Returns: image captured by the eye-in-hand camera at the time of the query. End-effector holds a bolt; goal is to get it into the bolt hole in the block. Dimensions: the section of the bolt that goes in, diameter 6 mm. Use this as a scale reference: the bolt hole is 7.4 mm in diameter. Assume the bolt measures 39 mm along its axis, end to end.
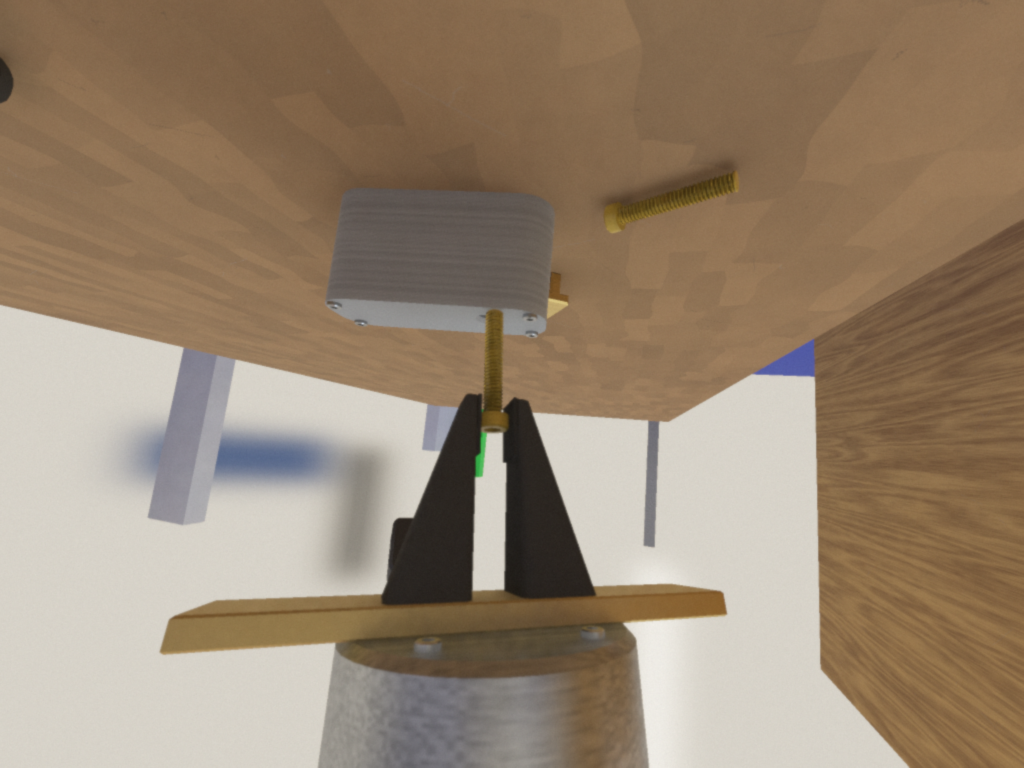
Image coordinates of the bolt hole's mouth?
(488, 319)

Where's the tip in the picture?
(494, 313)

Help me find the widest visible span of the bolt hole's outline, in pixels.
20

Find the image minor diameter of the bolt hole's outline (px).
6

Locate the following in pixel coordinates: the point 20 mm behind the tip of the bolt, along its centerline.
(493, 369)

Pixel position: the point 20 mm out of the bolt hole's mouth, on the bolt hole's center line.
(483, 373)

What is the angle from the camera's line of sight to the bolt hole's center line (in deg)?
73.0

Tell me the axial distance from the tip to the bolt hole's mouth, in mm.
1.8

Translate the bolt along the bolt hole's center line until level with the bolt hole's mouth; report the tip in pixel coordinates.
(495, 308)

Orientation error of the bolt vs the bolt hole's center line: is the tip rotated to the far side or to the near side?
Far side

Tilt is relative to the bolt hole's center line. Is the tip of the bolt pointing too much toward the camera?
No

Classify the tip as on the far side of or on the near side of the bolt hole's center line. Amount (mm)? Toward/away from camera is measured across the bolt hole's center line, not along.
13.0 mm to the near side

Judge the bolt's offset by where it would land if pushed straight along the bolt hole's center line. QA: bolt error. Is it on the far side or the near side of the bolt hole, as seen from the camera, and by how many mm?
Near side, 13.0 mm

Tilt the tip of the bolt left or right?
Right

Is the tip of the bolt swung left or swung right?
It's swung left.
